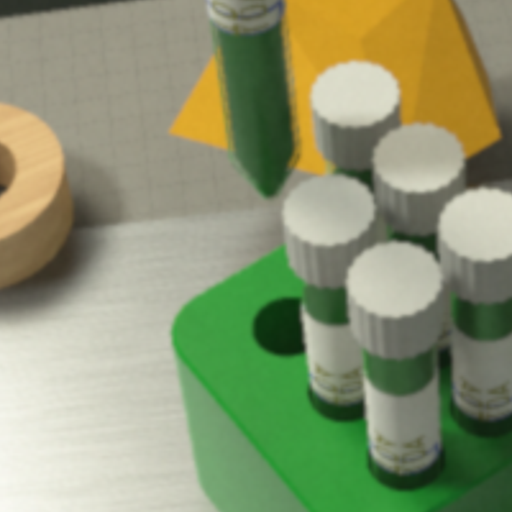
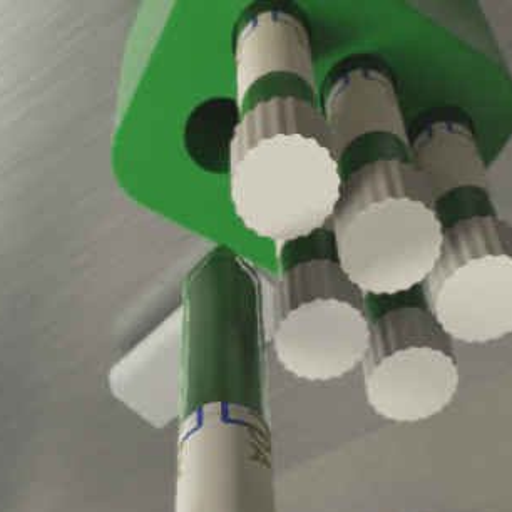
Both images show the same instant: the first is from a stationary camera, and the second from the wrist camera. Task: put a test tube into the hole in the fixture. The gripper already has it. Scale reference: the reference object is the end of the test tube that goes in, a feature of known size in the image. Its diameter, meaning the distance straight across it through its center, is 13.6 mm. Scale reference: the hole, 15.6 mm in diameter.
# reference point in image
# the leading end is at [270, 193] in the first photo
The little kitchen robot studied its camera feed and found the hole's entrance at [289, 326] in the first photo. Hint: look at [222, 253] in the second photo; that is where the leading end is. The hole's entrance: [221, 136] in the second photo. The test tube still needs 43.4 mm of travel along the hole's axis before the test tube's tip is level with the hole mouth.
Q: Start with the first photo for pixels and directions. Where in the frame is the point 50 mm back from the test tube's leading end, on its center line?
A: [247, 10]

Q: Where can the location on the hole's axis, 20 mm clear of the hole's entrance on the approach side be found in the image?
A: [281, 266]

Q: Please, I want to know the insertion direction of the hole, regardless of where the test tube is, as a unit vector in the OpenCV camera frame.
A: [0.04, 0.66, 0.75]

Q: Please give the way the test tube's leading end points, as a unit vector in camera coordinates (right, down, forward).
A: [0.04, 0.66, 0.75]

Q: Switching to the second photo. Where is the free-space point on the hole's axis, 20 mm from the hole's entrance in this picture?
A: [221, 184]

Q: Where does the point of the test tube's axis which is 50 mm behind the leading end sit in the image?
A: [224, 434]

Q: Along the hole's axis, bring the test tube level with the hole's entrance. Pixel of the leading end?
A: [220, 140]

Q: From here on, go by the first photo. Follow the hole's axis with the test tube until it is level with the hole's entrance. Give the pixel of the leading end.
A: [287, 329]

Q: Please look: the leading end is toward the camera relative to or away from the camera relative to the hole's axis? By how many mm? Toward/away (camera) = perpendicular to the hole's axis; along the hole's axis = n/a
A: toward, 0.7 mm

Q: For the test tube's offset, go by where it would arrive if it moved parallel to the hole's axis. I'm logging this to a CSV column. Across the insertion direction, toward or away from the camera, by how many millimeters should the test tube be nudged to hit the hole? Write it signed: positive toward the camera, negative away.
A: -0.7
